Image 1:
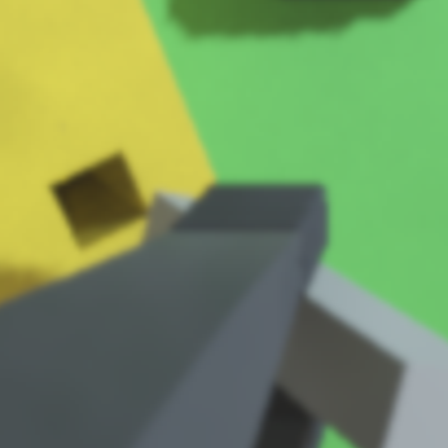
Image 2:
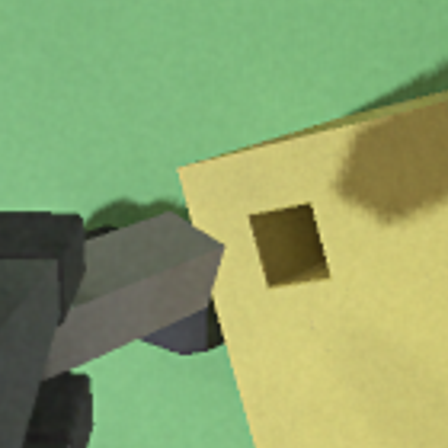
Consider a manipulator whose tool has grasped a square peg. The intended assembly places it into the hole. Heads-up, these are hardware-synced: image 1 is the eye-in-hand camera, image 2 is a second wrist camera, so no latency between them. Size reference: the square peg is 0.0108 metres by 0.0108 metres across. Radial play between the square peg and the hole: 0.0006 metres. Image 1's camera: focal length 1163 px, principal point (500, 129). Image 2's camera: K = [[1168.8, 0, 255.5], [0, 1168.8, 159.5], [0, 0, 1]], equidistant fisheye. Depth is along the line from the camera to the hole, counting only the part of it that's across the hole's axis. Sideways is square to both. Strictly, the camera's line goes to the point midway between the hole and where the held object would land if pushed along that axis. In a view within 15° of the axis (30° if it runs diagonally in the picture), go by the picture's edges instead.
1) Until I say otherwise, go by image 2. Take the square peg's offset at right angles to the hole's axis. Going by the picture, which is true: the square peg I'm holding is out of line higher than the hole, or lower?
higher
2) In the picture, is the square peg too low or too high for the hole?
It's too high in the picture.
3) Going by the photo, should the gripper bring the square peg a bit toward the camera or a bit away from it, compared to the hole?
A bit toward the camera, 5.0 mm.
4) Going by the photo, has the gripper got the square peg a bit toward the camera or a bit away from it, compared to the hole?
A bit away from the camera, 5.0 mm.
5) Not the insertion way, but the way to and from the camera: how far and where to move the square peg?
5.0 mm closer to the camera
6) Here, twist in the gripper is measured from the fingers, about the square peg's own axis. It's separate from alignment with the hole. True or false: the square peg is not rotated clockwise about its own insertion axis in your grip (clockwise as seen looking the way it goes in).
False
